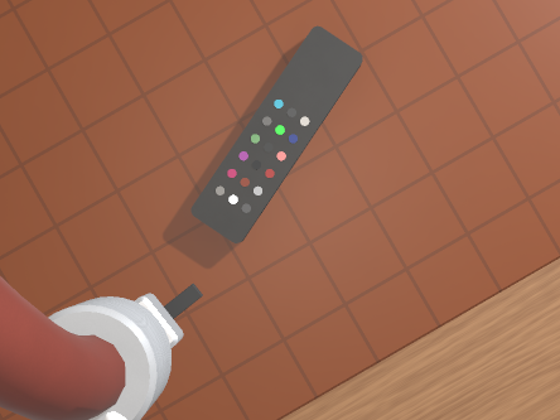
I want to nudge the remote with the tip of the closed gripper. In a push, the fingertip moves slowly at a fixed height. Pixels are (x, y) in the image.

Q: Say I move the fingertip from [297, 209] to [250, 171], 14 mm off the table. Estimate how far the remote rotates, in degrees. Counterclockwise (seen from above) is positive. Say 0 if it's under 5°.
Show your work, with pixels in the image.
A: In the image, it goes mostly left.
The center of mass is at [277, 135].
The push's line passes below the center of mass.
Pushing left, below the center of mass, turns it clockwise.
Answer: -18
